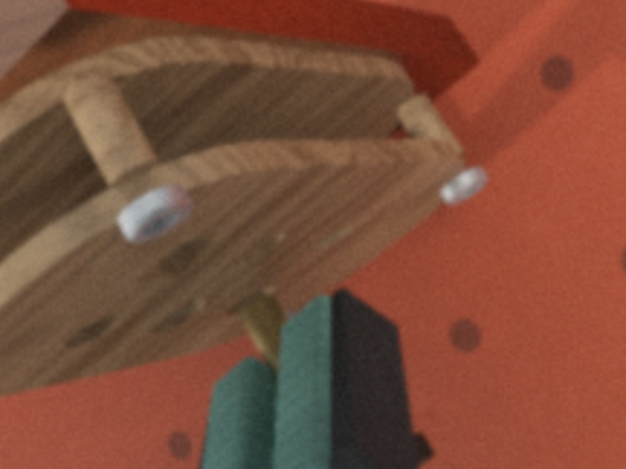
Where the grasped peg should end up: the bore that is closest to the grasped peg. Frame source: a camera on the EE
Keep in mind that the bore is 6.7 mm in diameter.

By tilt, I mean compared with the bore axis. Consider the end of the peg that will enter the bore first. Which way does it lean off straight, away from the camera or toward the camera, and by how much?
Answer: Away from the camera, 7°
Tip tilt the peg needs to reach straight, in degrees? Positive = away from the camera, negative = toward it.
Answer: -7°
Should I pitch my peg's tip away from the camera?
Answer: No.
